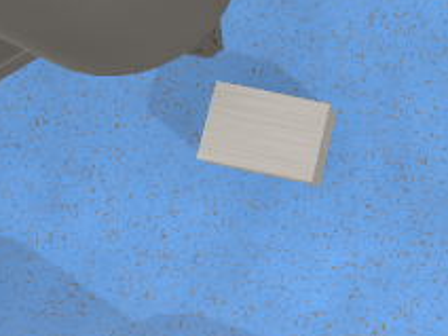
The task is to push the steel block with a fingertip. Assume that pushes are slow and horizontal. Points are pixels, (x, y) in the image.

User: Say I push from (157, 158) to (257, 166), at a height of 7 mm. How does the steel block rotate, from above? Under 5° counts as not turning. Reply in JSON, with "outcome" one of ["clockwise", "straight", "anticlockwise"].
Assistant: {"outcome": "anticlockwise"}
